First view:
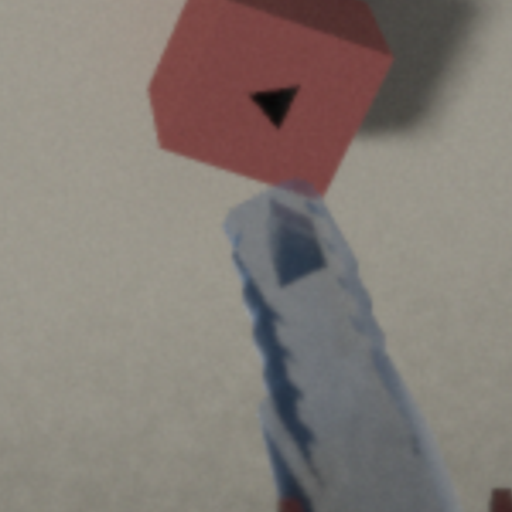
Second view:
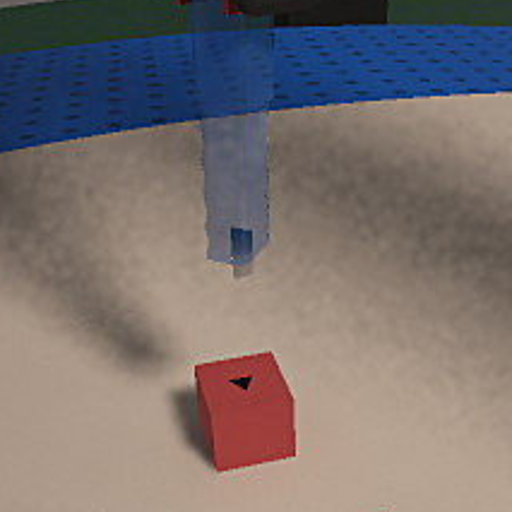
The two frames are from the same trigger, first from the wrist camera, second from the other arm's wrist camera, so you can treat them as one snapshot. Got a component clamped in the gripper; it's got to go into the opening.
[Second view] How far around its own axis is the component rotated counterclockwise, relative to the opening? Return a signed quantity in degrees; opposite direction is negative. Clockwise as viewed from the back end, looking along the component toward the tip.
-40

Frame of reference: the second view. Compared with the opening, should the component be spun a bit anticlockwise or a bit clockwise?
anticlockwise

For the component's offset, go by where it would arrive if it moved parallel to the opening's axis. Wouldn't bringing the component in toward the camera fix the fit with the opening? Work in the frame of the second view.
No

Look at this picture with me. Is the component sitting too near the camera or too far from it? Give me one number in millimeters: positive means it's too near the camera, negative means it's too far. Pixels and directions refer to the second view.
+3.1 mm

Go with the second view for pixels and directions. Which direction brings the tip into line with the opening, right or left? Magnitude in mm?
left, 0.6 mm

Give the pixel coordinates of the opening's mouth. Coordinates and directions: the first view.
[275, 103]

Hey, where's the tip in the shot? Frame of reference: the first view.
[282, 218]

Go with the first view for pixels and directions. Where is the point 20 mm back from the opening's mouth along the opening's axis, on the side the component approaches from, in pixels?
[310, 204]

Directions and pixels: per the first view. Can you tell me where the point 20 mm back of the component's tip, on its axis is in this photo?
[323, 350]

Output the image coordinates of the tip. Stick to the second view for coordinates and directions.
[240, 274]

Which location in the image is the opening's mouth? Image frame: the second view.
[242, 382]

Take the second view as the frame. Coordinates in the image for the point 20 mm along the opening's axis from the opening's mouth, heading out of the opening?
[237, 288]

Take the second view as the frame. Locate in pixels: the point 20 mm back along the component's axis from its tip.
[235, 160]

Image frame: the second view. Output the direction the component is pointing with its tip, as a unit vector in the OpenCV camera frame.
[-0.05, 0.78, 0.62]

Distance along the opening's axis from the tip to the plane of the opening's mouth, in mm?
24.4 mm

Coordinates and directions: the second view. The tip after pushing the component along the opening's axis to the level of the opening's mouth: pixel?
[246, 392]

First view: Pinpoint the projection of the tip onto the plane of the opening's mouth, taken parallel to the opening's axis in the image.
[243, 92]

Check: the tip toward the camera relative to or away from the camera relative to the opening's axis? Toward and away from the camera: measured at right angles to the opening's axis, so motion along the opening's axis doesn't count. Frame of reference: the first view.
toward

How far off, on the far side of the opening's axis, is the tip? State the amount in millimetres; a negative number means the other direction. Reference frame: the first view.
-2.0
